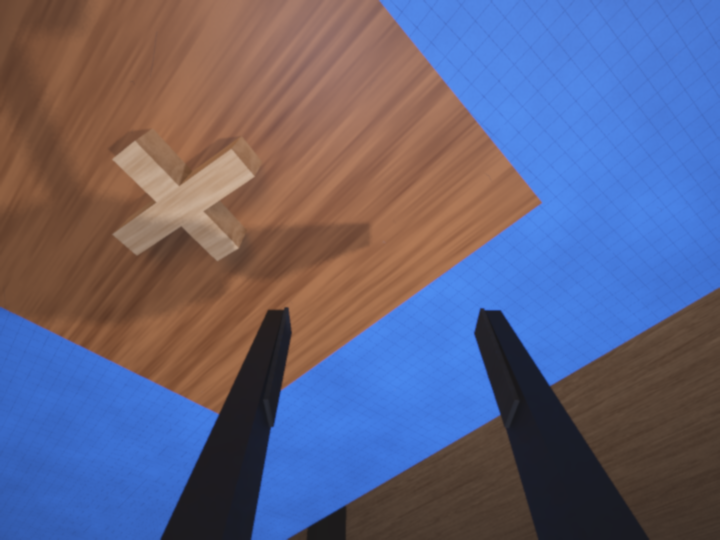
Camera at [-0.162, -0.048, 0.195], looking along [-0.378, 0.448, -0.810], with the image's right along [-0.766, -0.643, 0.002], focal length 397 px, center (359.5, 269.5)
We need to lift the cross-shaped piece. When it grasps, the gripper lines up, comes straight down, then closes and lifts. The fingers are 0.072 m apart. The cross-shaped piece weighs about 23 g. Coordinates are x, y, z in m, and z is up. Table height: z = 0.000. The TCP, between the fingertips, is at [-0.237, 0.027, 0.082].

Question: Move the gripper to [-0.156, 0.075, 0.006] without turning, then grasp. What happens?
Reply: It's held firmly, and lifts cleanly.
